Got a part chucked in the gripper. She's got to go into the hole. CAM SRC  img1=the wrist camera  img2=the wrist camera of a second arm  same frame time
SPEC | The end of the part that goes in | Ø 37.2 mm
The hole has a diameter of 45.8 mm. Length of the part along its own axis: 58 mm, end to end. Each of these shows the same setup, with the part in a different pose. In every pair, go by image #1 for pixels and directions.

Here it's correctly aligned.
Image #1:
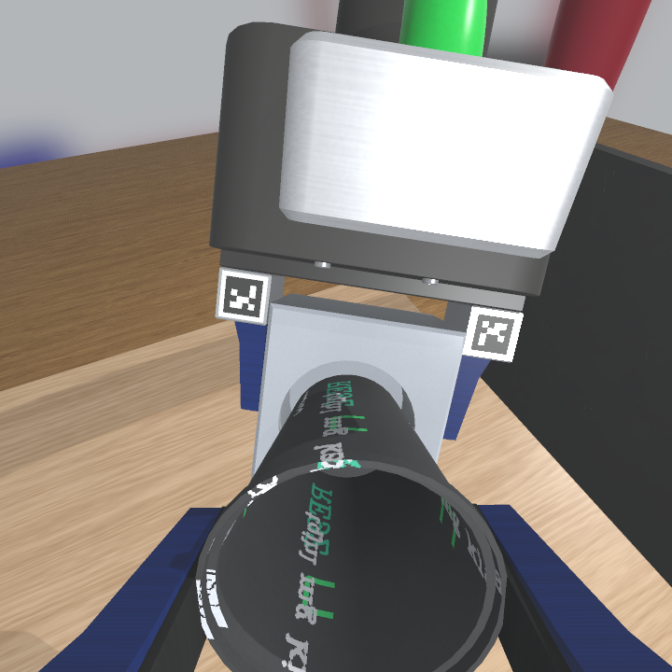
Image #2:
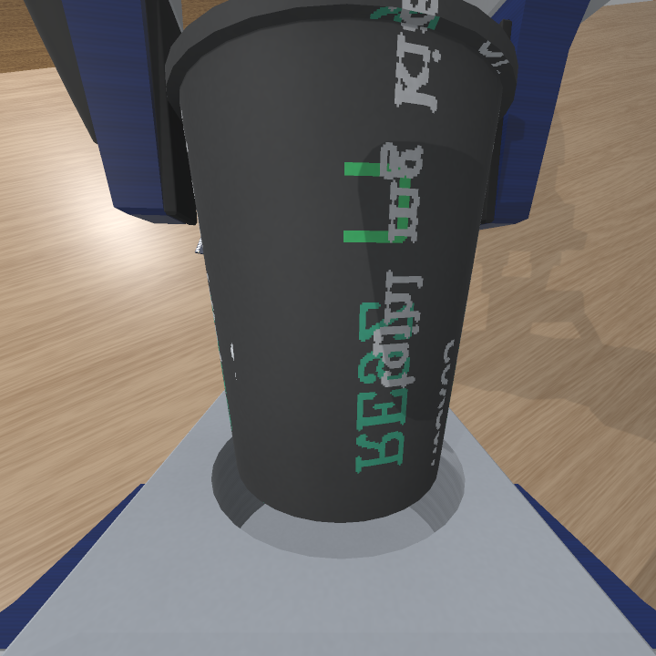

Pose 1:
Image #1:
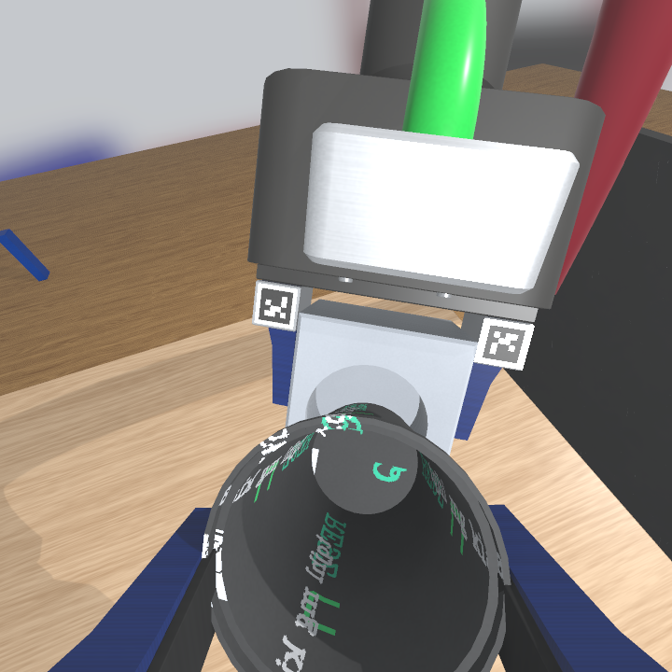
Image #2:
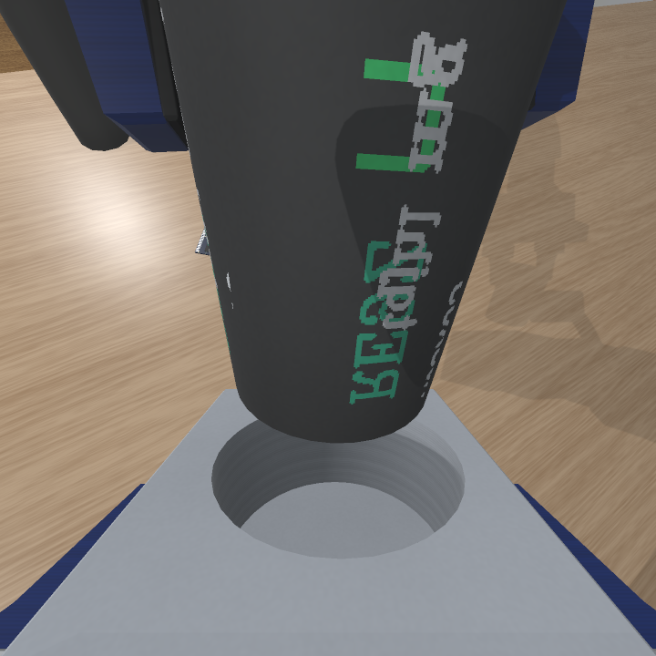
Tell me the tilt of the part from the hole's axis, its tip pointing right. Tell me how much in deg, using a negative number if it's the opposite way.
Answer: 1
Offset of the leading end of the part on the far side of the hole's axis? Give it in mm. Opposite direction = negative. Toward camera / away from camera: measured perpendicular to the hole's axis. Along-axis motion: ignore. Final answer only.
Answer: 5
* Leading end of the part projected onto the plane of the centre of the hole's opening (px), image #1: (365, 436)
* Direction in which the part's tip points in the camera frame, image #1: [0.12, 0.06, 0.99]
